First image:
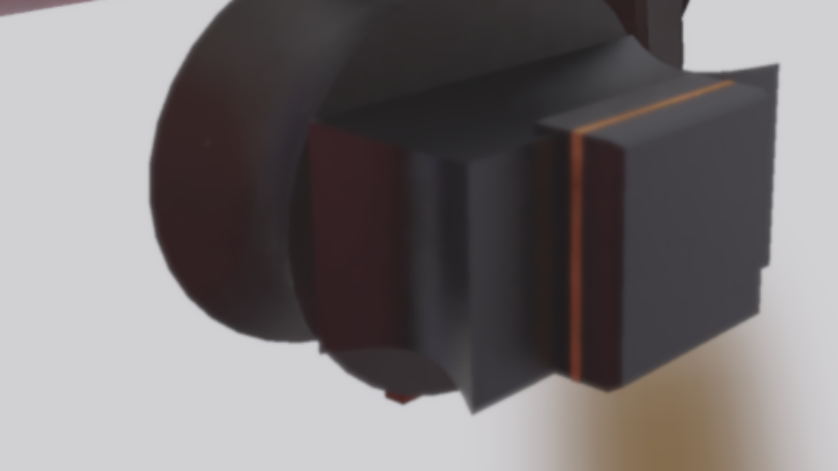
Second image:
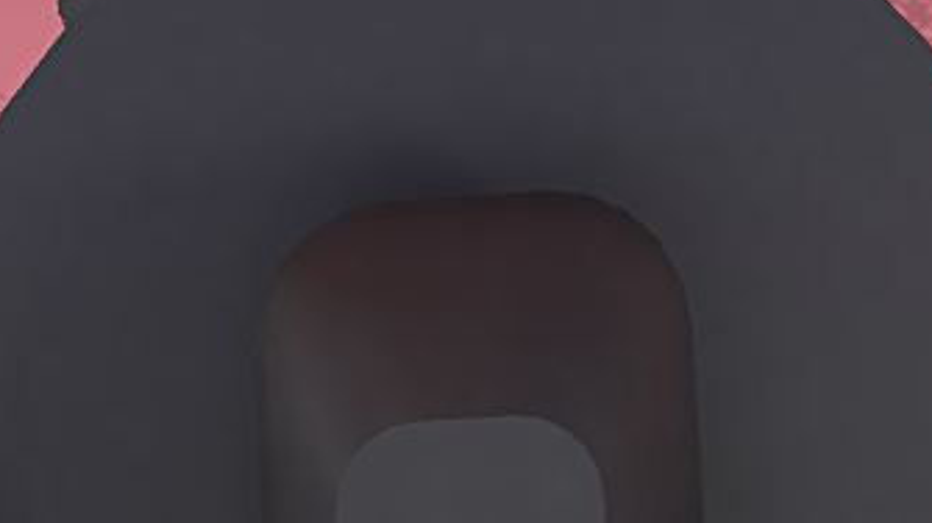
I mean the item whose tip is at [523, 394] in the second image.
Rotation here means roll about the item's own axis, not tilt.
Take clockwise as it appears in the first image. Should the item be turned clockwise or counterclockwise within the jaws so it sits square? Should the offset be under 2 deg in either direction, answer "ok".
Counterclockwise
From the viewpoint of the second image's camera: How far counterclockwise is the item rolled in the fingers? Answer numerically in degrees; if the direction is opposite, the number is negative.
+4
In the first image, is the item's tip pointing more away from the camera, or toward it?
Toward
